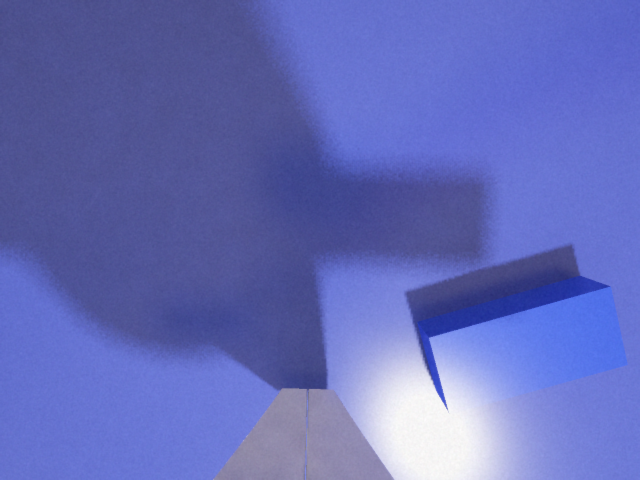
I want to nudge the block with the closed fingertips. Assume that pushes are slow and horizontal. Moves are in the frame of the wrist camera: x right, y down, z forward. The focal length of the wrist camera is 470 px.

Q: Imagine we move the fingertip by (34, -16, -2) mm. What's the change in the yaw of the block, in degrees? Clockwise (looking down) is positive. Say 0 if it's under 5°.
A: 10
